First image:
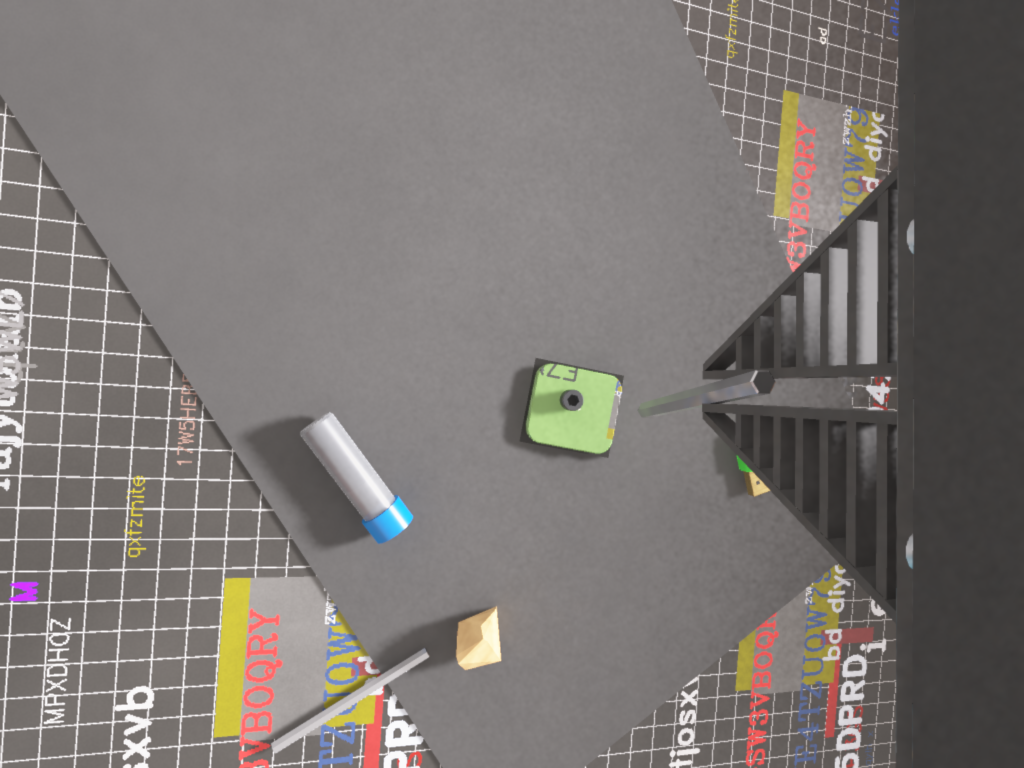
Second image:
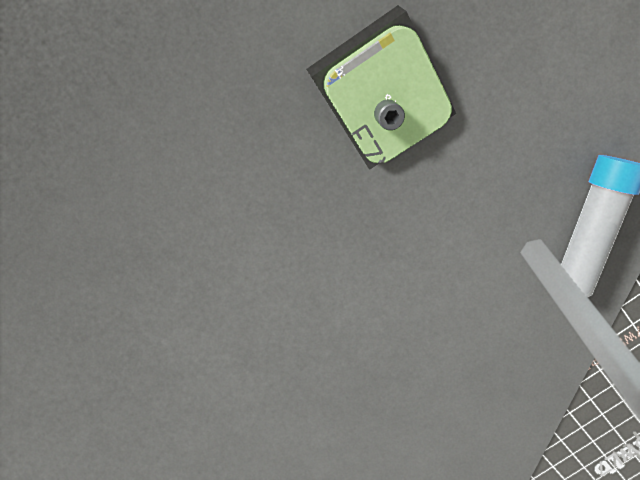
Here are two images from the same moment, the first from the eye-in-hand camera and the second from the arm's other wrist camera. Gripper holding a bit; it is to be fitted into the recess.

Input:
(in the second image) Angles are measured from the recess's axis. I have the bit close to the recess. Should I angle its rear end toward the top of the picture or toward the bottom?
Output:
Top
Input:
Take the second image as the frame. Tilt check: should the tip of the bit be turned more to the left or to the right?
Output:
left
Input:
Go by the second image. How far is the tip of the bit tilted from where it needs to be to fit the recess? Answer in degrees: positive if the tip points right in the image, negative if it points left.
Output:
+3°
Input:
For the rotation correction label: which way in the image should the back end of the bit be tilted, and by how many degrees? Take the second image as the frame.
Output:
Right, 3°
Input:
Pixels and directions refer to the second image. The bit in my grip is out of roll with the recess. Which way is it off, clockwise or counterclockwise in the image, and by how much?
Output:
Counterclockwise, by 10°.
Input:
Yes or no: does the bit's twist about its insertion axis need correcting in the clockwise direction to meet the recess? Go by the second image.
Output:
Yes
